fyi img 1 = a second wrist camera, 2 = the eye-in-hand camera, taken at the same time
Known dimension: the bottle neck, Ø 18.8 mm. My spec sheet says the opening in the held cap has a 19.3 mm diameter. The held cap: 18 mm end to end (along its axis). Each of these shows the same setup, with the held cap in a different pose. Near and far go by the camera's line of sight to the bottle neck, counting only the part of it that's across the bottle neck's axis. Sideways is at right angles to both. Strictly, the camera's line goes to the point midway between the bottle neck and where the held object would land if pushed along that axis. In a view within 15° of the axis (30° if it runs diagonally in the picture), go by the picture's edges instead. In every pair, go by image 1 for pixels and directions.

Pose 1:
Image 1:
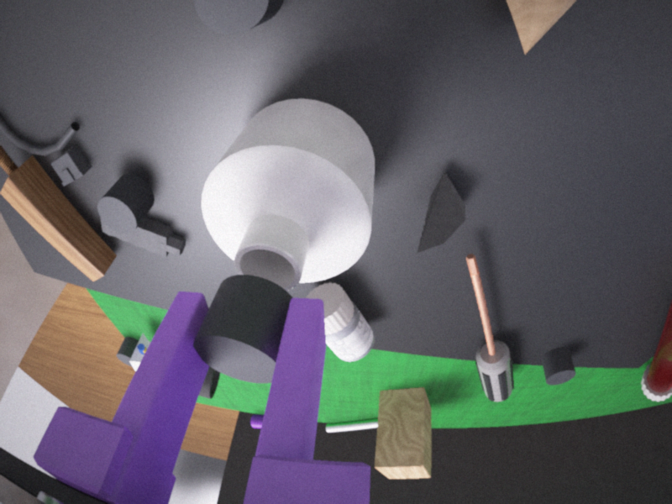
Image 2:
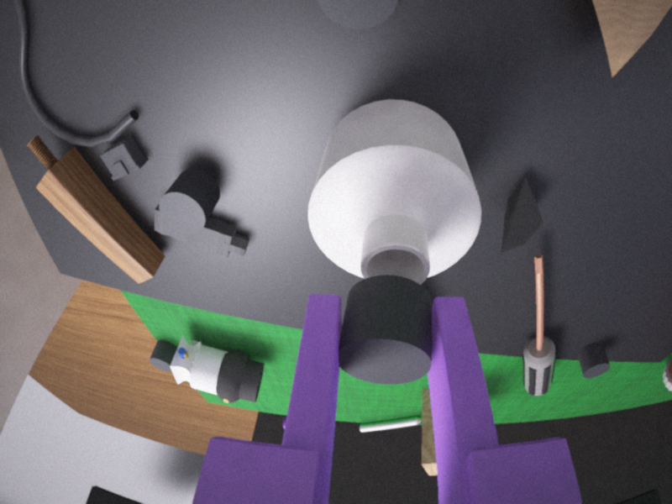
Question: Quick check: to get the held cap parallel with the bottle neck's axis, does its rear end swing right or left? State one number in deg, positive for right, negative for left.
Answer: 3

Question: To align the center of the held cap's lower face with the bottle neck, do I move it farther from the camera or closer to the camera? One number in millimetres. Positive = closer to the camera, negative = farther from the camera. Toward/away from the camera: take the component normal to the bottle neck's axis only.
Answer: 4.1

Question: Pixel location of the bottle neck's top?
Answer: (267, 270)

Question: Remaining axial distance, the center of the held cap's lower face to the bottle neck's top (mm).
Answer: 7.8 mm

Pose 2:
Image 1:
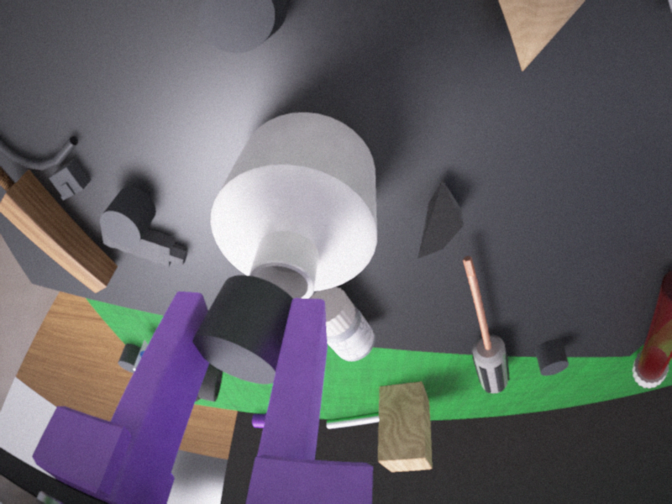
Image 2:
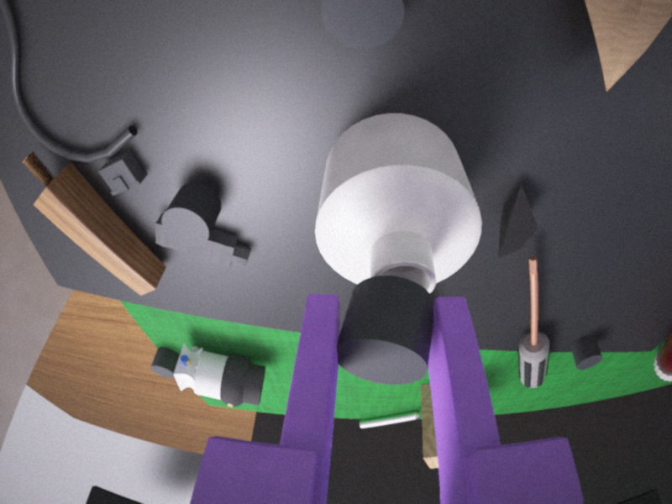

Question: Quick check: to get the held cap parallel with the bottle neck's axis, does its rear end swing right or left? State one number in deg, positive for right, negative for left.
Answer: 10

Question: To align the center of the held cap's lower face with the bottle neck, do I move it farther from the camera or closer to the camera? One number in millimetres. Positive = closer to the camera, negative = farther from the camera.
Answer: -1.5

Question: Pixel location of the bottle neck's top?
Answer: (281, 284)

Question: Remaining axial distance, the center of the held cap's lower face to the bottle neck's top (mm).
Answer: 8.4 mm

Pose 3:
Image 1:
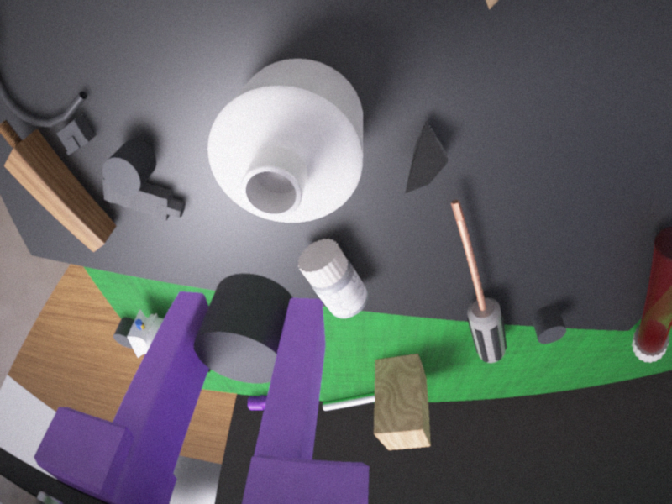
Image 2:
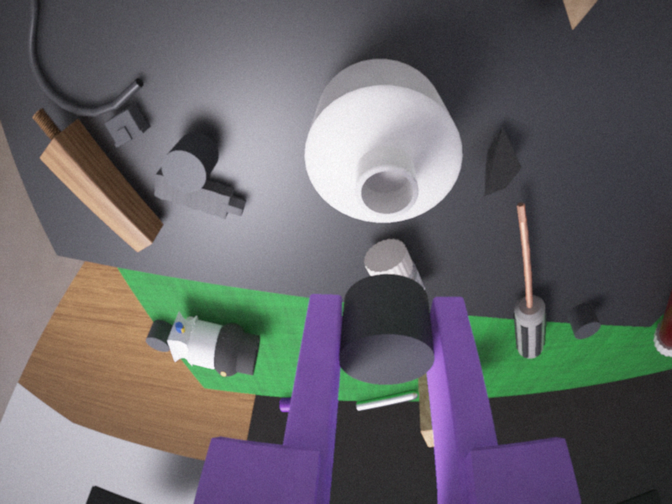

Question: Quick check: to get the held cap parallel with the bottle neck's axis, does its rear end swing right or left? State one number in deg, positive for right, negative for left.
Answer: 2

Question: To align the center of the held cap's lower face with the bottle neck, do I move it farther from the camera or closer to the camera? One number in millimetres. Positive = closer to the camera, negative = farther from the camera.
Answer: 13.1

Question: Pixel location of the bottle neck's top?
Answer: (270, 193)

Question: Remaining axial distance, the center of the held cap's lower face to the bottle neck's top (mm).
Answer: 29.0 mm

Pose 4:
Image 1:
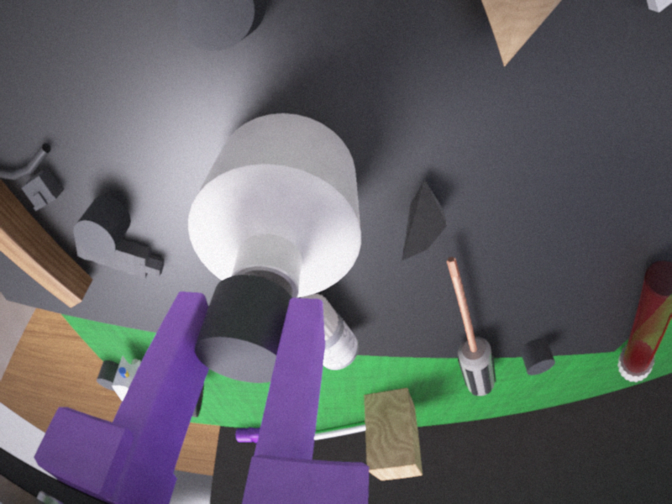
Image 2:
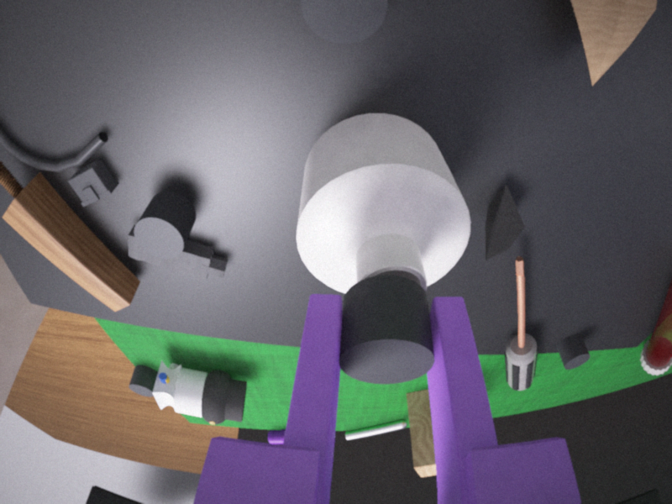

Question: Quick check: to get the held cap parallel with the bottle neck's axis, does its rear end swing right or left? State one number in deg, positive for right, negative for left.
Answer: 4

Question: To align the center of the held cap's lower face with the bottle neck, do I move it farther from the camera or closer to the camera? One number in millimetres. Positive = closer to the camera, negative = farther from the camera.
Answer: 1.4

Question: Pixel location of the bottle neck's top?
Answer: (263, 290)

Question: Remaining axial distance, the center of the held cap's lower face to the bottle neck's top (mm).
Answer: 3.4 mm

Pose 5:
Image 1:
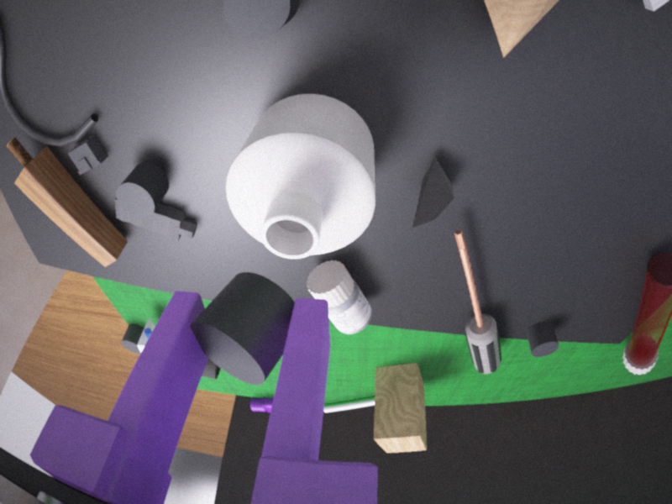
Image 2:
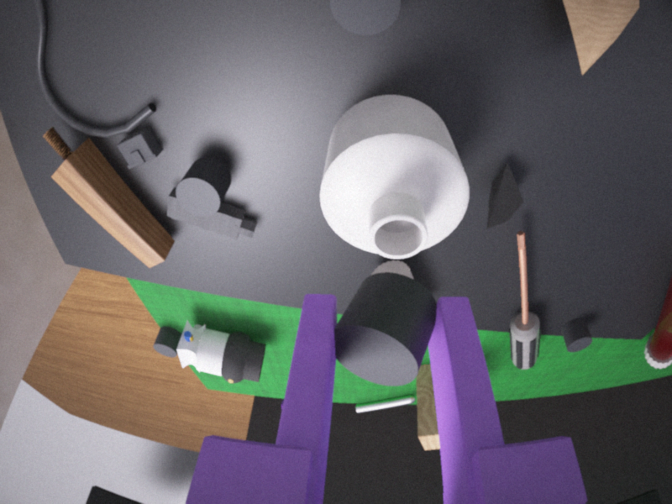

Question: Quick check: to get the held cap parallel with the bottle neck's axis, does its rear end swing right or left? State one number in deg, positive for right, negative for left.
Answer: 22

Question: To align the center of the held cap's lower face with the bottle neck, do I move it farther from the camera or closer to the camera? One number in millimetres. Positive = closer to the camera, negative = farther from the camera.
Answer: -1.0

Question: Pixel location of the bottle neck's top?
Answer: (289, 238)

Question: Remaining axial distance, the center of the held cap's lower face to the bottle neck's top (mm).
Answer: 26.5 mm

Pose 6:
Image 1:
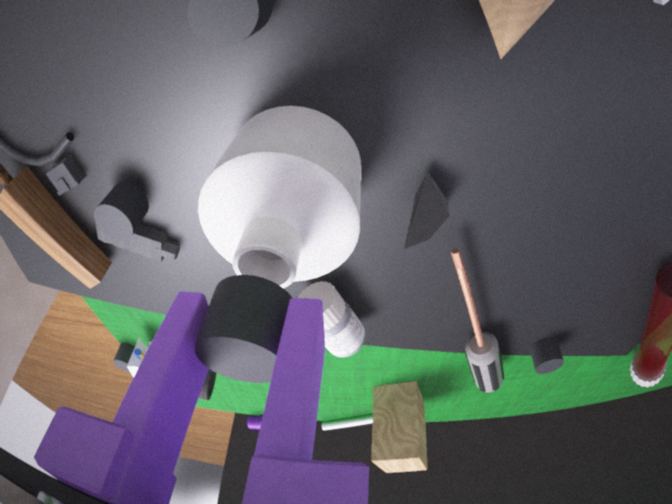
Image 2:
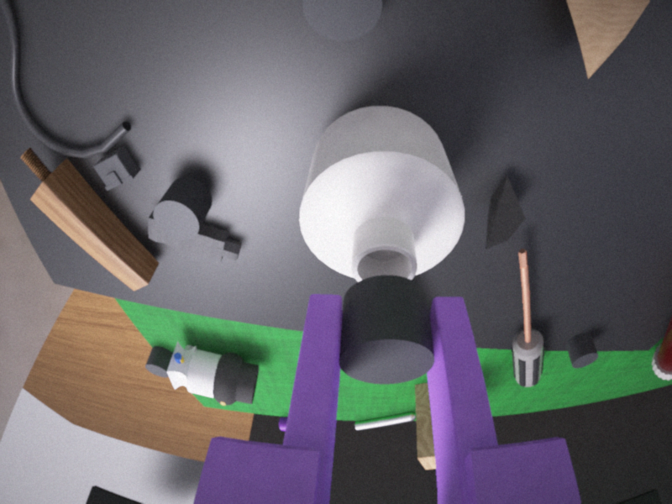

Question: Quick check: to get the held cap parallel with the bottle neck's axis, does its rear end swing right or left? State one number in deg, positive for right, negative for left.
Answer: 0

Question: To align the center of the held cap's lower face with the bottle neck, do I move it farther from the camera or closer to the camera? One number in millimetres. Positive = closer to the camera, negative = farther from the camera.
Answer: 0.0

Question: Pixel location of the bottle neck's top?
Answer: (263, 269)

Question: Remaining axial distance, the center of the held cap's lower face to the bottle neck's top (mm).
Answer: 11.7 mm
